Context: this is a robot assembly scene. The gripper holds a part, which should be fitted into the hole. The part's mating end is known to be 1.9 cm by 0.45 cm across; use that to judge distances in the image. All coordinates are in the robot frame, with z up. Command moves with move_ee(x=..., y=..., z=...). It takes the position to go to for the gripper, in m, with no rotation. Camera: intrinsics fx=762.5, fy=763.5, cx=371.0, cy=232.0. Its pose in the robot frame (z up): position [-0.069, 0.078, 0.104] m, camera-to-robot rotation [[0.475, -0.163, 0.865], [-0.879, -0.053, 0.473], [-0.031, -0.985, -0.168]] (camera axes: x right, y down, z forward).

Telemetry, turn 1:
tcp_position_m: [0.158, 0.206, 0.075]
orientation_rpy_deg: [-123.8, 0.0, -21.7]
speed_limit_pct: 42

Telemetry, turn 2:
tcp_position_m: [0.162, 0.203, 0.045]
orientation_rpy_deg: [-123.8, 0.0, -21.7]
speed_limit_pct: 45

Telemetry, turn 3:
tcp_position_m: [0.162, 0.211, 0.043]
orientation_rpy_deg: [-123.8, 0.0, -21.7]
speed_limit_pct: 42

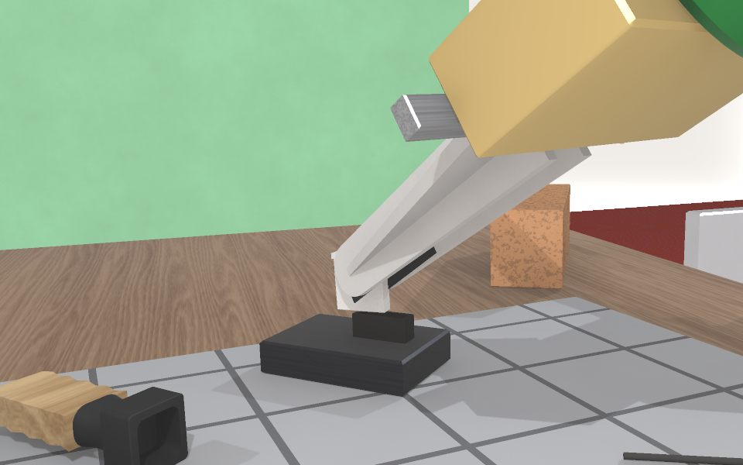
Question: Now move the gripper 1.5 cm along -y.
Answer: move_ee(x=0.162, y=0.196, z=0.043)

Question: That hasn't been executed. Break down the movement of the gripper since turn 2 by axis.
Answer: [0.000, 0.008, -0.002]
